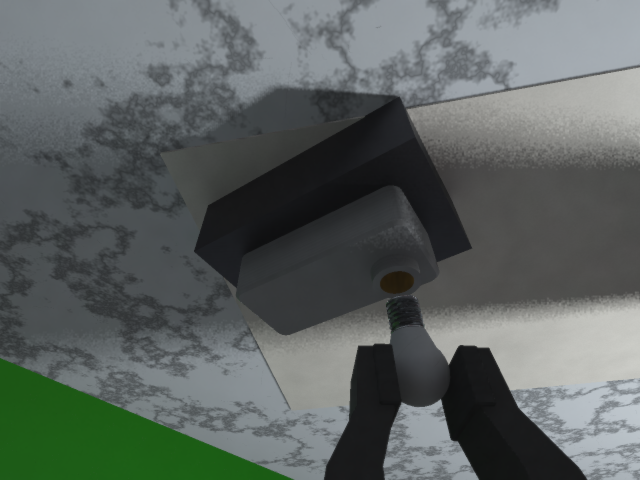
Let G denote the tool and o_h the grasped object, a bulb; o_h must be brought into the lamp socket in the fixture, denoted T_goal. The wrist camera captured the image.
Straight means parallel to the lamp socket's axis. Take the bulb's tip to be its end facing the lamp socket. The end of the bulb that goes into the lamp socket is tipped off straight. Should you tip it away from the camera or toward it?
away
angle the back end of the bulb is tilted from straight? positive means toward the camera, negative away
-11°
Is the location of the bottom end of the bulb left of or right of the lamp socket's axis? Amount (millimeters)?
Right, 0.3 mm
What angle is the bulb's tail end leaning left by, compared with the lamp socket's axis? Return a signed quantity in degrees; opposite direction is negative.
0
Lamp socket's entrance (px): (396, 282)
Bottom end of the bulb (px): (401, 302)
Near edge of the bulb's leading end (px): (400, 294)
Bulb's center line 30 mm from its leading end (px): (419, 388)
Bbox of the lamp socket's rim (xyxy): [379, 271, 414, 293]
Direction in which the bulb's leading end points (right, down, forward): [-0.06, -0.80, 0.60]
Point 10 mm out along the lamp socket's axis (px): (401, 304)
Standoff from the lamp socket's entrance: 9.1 mm
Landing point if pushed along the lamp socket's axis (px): (397, 282)
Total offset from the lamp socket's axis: 0.3 mm
